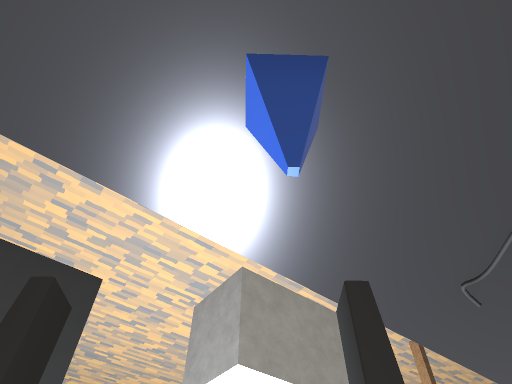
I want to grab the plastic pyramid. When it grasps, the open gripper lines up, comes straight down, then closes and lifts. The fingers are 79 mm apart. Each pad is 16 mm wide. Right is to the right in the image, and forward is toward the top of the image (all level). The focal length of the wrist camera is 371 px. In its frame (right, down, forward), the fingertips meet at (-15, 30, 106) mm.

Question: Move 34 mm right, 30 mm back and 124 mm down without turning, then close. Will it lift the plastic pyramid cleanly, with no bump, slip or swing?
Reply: Yes

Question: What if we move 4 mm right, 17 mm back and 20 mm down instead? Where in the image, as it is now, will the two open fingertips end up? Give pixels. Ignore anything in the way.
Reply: (113, 274) and (335, 277)

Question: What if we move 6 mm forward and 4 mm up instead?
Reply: (51, 292) and (345, 296)

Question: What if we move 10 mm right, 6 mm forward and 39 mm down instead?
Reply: (130, 190) and (351, 193)
